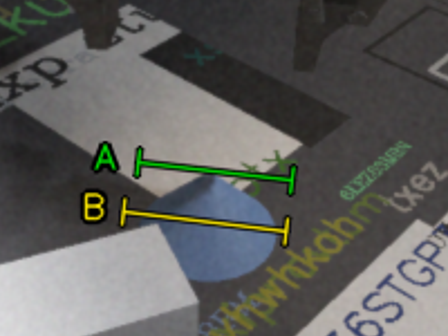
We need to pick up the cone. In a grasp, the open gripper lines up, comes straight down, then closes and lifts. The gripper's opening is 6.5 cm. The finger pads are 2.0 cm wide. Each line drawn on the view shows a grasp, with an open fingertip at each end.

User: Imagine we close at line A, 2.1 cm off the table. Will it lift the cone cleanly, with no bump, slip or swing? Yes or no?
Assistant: No
